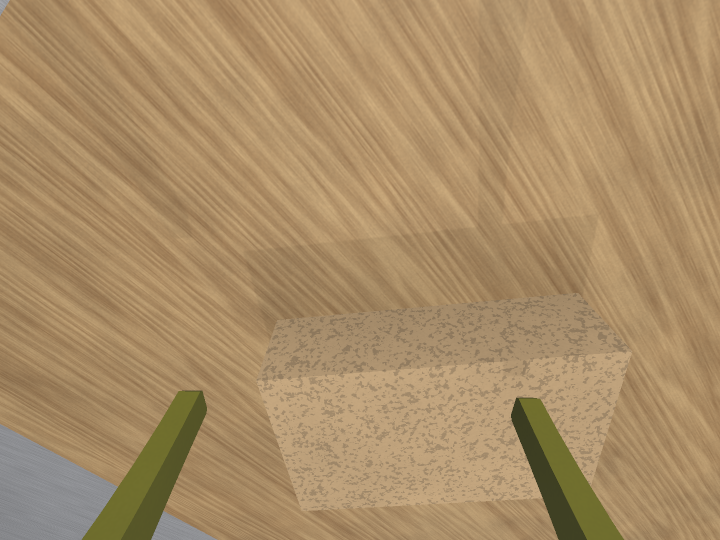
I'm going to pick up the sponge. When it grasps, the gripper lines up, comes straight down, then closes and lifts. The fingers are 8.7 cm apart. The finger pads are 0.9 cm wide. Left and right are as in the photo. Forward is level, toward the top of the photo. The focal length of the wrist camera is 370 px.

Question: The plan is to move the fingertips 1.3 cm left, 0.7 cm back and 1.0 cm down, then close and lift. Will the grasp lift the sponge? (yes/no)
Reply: no

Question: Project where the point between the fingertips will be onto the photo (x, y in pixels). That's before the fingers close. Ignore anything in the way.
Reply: (317, 392)

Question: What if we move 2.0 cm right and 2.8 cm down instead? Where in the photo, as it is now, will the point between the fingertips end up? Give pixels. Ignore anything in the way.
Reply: (416, 340)

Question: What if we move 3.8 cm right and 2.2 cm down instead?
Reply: (474, 351)

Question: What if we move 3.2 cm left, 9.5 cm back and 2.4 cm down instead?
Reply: (290, 504)

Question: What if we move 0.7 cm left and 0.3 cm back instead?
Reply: (333, 408)

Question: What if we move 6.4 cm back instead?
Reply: (359, 524)

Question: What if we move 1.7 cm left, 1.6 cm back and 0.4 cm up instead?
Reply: (299, 449)
